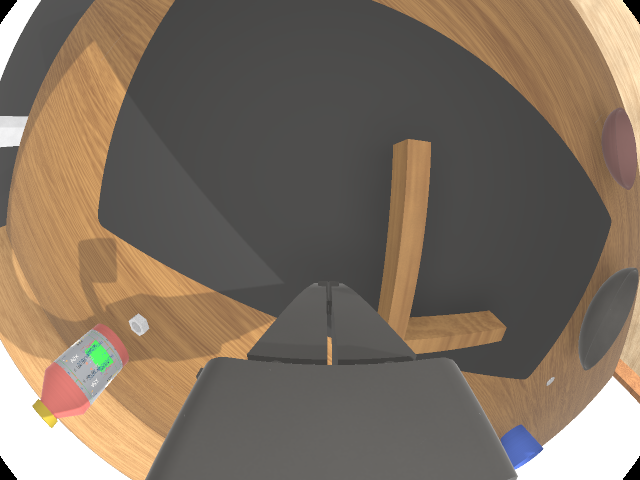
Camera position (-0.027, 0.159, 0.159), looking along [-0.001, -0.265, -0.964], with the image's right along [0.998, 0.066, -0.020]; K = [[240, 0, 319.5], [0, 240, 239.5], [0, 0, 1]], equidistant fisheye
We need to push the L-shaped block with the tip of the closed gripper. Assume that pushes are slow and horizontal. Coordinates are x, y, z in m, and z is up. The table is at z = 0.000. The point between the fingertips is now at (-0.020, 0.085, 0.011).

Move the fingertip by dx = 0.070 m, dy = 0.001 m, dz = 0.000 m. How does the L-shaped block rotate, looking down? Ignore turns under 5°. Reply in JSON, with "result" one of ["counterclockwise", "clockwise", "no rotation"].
{"result": "no rotation"}

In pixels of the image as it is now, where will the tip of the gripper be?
(424, 290)

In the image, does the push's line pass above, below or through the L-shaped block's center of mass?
Through it
